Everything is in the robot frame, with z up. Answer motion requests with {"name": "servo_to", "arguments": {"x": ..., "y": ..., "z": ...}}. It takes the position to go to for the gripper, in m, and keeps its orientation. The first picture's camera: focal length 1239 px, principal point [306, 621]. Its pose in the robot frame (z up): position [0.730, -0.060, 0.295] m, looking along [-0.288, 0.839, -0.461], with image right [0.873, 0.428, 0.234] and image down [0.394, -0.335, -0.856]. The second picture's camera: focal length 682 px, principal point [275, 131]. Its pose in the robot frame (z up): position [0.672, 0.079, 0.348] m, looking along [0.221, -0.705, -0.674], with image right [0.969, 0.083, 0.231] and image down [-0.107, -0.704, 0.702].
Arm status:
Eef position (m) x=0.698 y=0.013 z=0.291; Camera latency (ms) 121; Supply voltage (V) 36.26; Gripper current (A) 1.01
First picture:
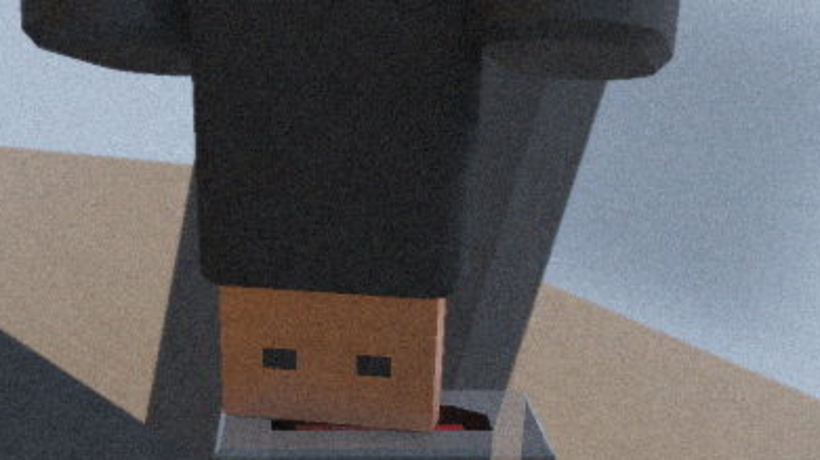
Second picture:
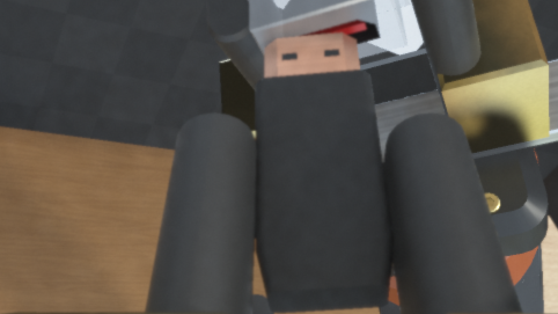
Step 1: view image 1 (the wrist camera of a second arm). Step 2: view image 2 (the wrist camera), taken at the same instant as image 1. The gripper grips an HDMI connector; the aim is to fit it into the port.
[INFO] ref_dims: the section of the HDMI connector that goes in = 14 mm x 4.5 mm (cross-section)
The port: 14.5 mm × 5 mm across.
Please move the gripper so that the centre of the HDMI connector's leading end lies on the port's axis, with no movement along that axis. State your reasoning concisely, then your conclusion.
Now at x=0.698 y=0.013 z=0.291
Move by x=0.003 y=0.001 z=0.001
x: 0.698 + 0.003 = 0.701
y: 0.013 + 0.001 = 0.014
z: 0.291 + 0.001 = 0.292
Answer: {"name": "servo_to", "arguments": {"x": 0.701, "y": 0.014, "z": 0.292}}
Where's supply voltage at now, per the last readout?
36.26 V
